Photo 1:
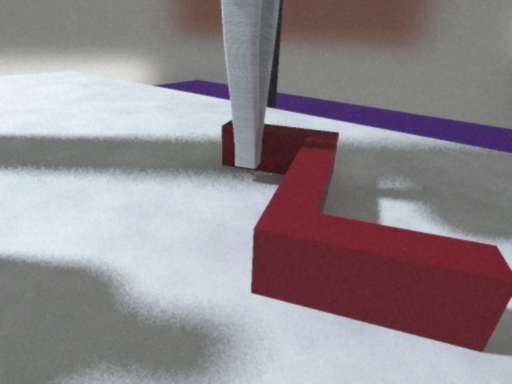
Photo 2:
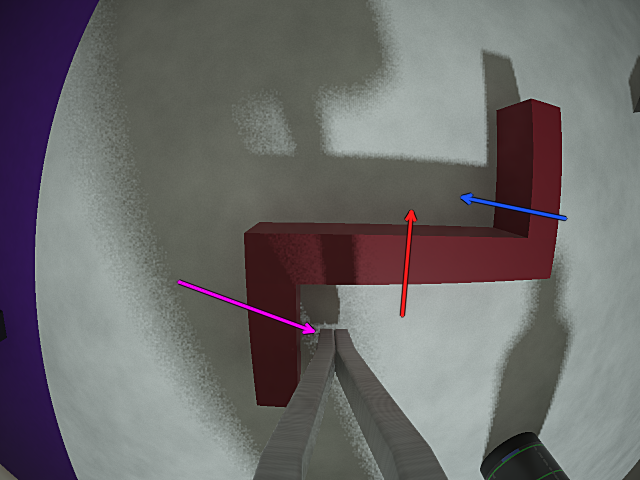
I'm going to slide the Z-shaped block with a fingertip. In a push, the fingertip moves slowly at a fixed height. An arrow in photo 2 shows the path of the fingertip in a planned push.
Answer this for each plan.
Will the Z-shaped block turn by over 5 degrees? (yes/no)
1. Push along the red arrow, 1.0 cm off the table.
no
